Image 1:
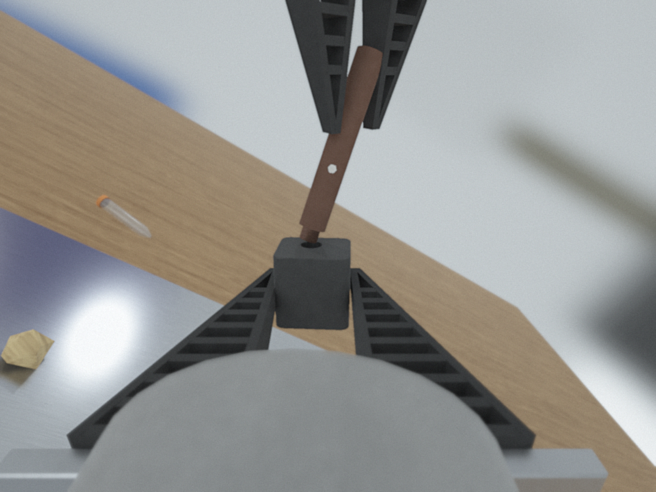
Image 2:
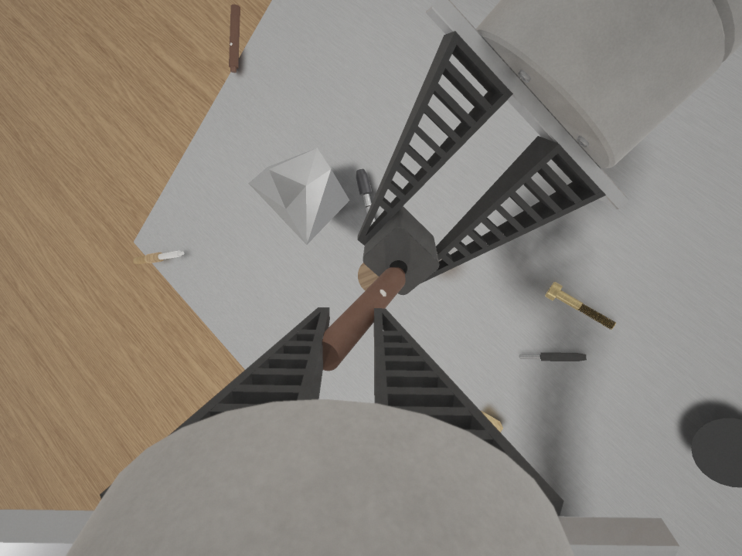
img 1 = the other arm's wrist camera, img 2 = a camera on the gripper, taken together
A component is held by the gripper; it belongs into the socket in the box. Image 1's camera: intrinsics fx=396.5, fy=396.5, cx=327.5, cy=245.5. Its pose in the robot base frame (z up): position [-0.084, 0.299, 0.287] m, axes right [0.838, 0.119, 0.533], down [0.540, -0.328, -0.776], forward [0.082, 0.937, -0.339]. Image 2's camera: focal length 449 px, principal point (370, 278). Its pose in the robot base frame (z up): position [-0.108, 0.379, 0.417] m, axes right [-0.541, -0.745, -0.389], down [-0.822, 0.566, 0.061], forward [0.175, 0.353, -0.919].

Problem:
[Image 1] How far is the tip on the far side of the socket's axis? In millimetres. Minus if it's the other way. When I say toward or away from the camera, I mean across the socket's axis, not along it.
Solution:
1.9
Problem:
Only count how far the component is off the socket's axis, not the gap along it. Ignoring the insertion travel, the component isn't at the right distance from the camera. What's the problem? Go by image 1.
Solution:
It's too far from the camera.
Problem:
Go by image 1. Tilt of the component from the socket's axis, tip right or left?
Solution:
Left
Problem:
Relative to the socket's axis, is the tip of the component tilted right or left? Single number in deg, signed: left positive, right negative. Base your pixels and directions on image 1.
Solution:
19
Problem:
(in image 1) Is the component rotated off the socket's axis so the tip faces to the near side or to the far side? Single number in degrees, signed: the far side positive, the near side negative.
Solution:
-8
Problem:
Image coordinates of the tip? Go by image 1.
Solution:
(307, 239)
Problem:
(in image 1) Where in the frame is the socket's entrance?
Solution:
(311, 244)
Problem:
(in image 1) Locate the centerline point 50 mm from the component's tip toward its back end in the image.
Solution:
(352, 107)
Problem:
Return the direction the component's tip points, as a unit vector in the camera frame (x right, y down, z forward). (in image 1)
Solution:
[-0.32, 0.93, 0.18]
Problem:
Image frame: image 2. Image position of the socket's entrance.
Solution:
(398, 268)
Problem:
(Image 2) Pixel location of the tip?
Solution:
(397, 274)
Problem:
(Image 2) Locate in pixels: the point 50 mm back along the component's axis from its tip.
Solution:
(350, 327)
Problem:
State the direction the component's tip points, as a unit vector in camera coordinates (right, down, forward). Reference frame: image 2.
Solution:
[0.37, -0.36, 0.86]
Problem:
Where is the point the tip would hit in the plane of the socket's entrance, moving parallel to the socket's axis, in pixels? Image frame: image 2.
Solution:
(397, 273)
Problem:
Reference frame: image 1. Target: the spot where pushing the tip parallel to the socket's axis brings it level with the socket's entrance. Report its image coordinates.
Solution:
(307, 243)
